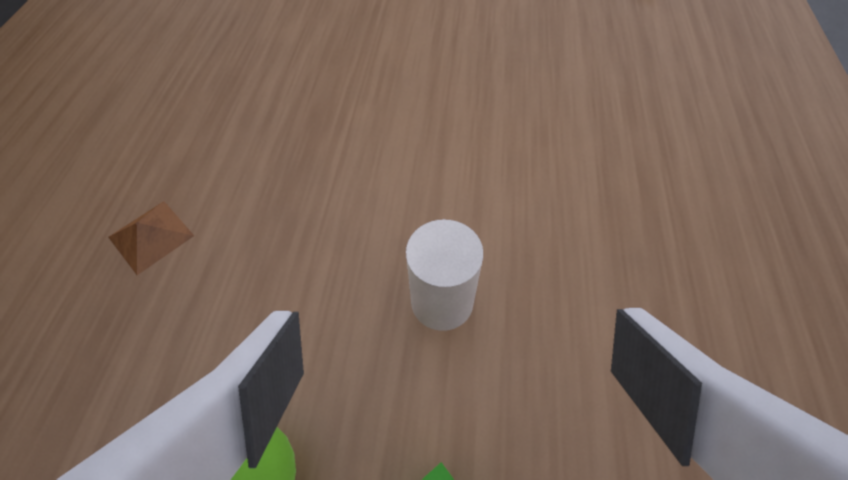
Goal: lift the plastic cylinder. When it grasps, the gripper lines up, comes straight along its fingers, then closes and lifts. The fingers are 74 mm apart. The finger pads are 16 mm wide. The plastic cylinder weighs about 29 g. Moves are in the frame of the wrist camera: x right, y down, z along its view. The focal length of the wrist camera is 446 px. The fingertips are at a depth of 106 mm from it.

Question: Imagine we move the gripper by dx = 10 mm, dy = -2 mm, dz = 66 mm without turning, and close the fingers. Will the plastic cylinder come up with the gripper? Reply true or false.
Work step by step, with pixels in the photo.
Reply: Open fingertips: [373, 297] and [566, 295]
Their height above the table: 38 mm
Way in: clear.
The fingers overlap it by 7 mm from their tips.
They only catch its edge, so the first finger pushes it aside.
Answer: false
